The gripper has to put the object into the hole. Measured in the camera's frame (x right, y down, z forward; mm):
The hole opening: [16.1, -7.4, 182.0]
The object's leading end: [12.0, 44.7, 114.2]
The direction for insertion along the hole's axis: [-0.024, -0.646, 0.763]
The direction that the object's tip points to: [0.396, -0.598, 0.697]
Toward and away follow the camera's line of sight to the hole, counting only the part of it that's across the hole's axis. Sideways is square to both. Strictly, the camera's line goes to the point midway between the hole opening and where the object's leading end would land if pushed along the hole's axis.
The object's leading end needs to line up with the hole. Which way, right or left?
right
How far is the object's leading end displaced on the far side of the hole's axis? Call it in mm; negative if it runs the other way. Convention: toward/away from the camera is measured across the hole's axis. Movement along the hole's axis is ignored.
-5.0
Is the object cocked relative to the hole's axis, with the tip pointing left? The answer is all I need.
no
